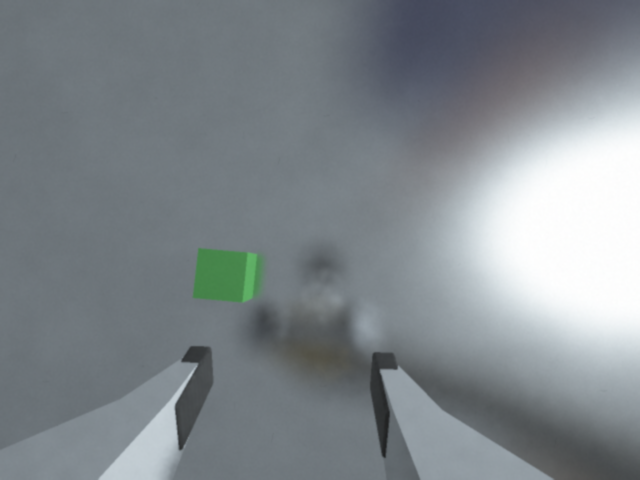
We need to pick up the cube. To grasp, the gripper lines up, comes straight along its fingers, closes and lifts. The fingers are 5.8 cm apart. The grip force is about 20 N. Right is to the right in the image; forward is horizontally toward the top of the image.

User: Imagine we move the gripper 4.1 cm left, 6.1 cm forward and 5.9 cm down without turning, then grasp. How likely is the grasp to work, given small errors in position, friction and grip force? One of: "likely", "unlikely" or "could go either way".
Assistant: unlikely

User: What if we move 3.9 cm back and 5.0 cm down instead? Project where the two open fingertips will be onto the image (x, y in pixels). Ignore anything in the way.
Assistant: [242, 416] and [357, 420]

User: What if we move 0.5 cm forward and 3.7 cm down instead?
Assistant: [237, 333] and [360, 337]
